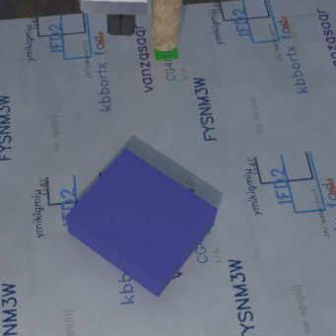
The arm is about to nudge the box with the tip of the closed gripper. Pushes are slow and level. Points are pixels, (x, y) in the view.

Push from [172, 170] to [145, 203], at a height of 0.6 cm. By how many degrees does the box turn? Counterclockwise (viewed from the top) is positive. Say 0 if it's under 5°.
18
